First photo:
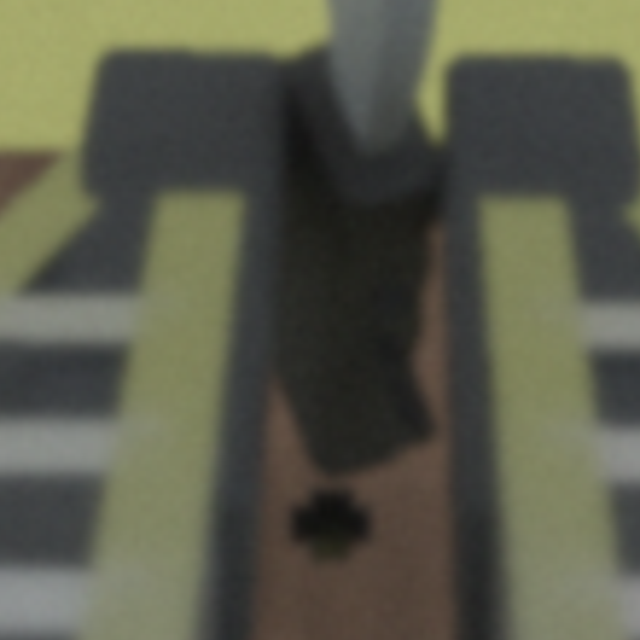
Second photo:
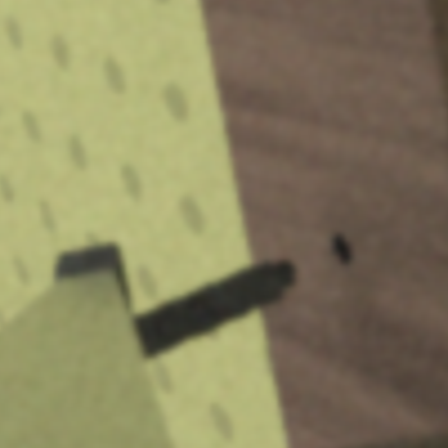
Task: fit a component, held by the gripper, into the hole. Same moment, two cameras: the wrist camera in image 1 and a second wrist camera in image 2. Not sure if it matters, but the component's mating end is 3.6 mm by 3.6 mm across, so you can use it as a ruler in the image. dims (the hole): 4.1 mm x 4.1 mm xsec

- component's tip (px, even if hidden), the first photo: [331, 437]
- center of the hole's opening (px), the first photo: [330, 523]
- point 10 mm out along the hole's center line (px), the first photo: [331, 416]
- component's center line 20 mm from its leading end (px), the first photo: [351, 246]
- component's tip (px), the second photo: [291, 270]
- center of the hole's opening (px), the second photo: [341, 248]
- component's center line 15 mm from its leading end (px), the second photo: [200, 311]
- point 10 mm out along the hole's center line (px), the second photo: [279, 275]
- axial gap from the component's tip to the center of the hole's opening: 8.2 mm
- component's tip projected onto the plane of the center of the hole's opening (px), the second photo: [342, 249]
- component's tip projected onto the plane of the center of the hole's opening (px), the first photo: [330, 524]
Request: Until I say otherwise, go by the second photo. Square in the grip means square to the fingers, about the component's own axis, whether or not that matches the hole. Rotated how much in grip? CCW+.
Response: +22°
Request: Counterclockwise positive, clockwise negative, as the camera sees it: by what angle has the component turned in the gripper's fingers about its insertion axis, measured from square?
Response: 22°
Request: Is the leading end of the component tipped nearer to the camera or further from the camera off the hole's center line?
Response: further
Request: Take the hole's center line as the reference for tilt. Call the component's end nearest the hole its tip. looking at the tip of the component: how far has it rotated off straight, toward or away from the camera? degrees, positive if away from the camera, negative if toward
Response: +7°
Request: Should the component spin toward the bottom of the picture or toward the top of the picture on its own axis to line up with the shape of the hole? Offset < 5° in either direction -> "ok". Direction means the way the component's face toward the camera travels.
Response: down
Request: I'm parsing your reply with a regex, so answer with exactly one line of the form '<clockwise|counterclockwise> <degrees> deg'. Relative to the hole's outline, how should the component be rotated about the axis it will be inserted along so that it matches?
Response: clockwise 22 deg
